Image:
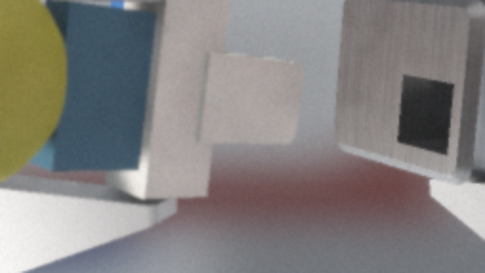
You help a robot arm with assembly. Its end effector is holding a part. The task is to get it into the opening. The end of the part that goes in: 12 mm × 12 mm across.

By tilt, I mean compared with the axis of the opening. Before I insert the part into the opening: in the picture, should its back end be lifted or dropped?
Dropped
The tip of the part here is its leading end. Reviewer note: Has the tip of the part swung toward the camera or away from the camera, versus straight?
The tip has swung 5° away from the camera.
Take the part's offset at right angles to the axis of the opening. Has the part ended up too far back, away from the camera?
Yes
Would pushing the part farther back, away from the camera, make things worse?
Yes
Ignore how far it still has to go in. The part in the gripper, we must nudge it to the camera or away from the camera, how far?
To the camera, 1.6 mm.
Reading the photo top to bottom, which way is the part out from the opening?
Toward the top
